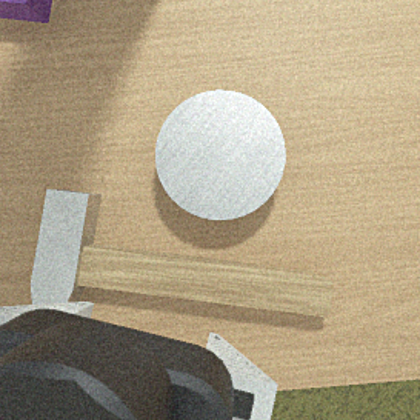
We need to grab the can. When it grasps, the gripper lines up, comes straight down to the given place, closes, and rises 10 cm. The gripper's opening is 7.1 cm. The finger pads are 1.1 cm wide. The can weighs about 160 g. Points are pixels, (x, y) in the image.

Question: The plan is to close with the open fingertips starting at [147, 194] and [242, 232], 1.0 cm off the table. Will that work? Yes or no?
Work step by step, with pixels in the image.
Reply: Way in: clear.
The fingers overlap it by 2.5 cm from their tips.
They meet a corner or a slope.
That's too steep for friction to hold.
Answer: No
